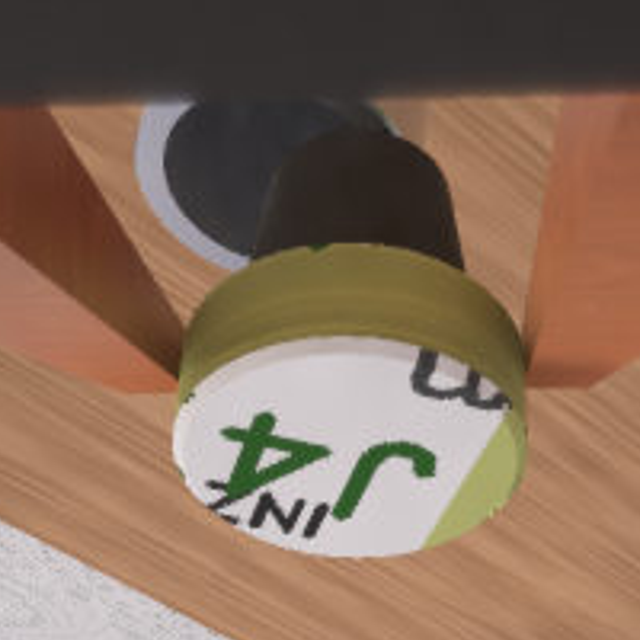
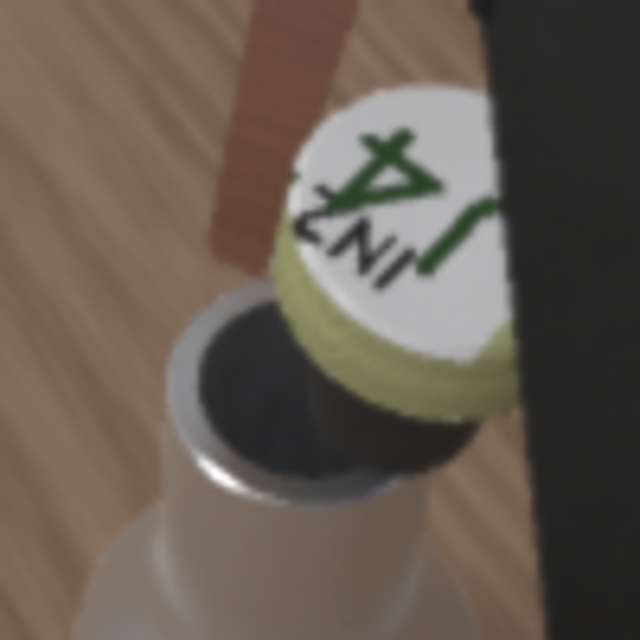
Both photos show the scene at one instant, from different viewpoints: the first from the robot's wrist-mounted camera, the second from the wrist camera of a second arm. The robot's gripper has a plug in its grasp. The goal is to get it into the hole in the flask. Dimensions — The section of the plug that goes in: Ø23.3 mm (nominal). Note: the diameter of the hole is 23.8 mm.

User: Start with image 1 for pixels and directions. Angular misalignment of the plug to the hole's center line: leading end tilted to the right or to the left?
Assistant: left
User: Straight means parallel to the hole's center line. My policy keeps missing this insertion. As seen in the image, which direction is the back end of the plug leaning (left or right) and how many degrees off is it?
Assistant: Right, 6.4 degrees
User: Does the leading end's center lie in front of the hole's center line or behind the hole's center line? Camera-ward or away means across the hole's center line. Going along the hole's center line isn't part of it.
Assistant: in front
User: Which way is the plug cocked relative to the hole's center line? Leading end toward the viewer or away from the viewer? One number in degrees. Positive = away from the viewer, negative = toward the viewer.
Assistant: -0.4
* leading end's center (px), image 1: (360, 201)
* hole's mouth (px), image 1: (273, 181)
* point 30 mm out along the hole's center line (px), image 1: (220, 392)
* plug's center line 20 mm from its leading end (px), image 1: (354, 345)
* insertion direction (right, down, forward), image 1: [0.12, -0.82, 0.56]
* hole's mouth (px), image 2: (305, 385)
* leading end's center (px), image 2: (393, 397)
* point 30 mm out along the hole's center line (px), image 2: (324, 211)
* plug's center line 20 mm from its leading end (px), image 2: (428, 294)
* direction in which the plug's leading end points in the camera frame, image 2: [-0.10, 0.66, 0.75]
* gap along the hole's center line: 0.2 cm
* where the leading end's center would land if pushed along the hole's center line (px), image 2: (391, 409)
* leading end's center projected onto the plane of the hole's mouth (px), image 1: (362, 186)
